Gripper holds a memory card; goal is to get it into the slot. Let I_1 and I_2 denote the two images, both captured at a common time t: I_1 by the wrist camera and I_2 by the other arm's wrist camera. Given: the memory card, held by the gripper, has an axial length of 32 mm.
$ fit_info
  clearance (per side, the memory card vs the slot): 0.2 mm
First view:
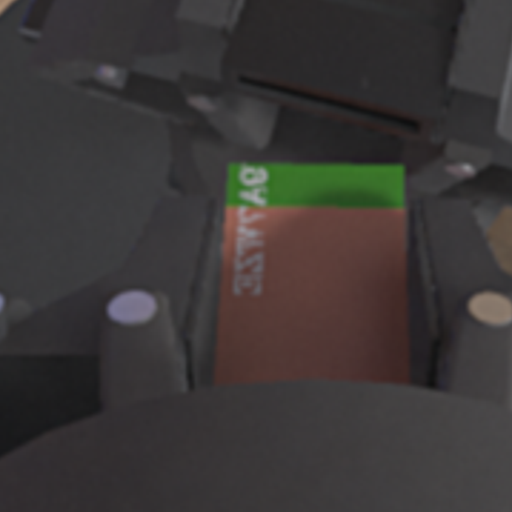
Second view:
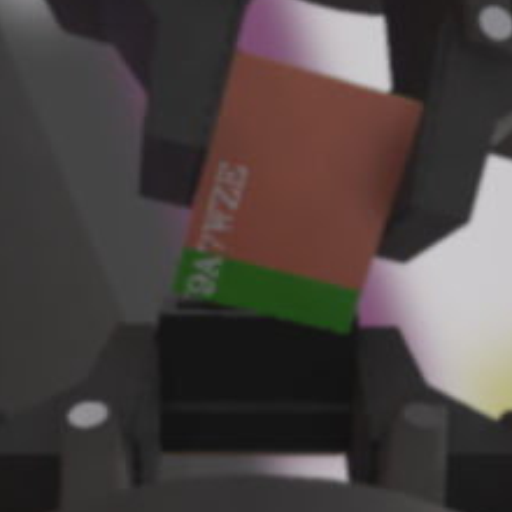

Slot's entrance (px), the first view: [326, 104]
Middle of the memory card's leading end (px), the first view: [316, 167]
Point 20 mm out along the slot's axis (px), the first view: [283, 244]
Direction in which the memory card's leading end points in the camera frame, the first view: [-0.01, -0.86, 0.51]
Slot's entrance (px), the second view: [259, 305]
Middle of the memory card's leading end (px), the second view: [261, 310]
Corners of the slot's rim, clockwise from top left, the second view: [177, 301], [341, 303], [342, 310], [175, 308]
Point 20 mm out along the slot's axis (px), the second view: [262, 174]
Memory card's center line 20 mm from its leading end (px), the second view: [303, 168]
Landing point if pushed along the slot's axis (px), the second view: [260, 338]
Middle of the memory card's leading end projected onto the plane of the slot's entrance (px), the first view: [323, 142]
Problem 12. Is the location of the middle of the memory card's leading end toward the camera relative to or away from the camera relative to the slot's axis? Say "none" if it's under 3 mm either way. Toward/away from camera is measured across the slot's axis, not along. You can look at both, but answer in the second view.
Toward
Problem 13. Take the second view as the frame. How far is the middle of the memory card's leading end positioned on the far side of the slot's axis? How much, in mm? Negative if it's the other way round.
-11.3
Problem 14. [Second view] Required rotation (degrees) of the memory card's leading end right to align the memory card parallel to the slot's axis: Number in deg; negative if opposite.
14
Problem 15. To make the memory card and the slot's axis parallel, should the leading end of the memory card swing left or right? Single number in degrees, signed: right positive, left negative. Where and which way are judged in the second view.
14
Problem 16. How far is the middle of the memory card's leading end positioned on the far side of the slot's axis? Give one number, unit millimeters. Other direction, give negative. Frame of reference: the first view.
11.3
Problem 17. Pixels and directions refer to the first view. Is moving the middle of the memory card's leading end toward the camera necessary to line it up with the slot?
Yes
